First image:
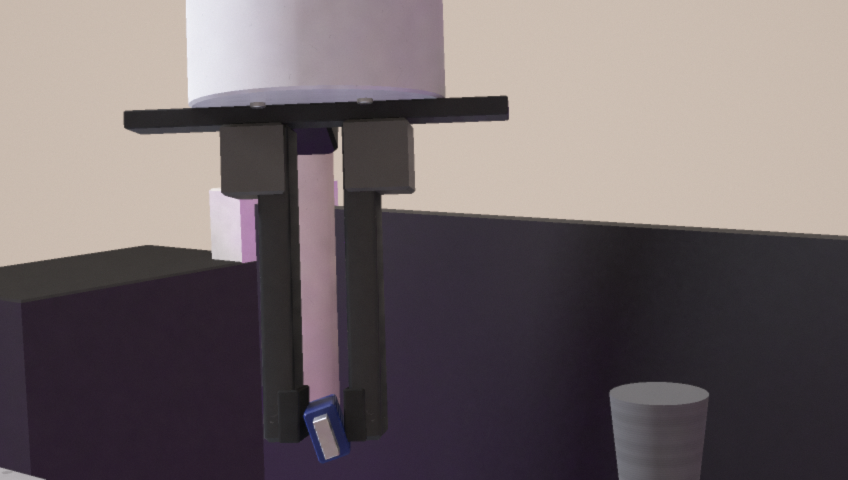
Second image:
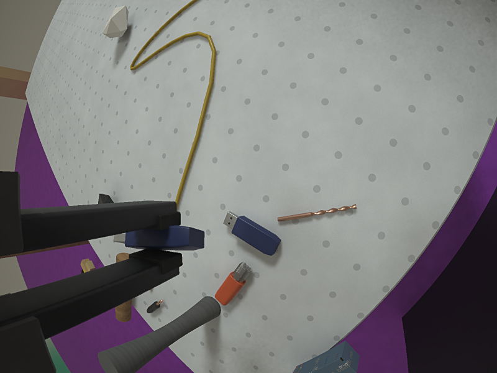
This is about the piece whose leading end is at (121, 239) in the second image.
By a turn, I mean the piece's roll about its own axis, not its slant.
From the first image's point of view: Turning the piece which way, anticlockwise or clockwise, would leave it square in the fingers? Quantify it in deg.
clockwise, 17 deg
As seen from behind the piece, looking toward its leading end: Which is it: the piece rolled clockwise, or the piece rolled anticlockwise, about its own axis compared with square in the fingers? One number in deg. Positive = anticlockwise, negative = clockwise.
-17
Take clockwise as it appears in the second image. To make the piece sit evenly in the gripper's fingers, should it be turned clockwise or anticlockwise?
anticlockwise
